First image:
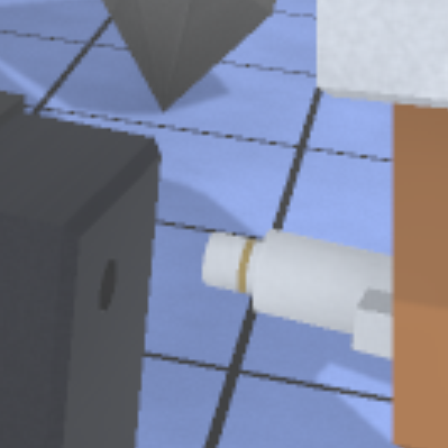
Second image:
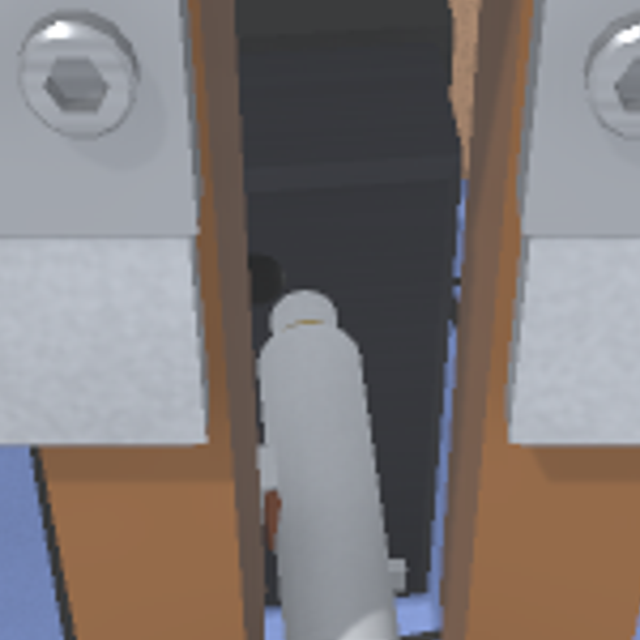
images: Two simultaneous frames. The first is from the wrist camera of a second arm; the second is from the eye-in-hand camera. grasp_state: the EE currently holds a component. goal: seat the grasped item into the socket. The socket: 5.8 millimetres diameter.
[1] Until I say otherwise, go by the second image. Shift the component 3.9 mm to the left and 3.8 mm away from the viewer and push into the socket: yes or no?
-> Yes. It's already straight, so go ahead.
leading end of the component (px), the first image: (209, 257)
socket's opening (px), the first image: (108, 285)
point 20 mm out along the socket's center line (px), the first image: (296, 328)
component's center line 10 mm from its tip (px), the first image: (304, 279)
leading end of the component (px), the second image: (303, 315)
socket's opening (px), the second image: (254, 280)
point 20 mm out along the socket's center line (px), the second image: (273, 439)
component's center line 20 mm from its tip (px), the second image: (324, 490)
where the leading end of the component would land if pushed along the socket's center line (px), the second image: (292, 241)
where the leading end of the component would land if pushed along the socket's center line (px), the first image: (121, 238)
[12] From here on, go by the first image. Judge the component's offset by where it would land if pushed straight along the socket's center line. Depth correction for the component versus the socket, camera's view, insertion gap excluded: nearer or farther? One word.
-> nearer
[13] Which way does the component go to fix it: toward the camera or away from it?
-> Toward the camera, 1.8 mm.
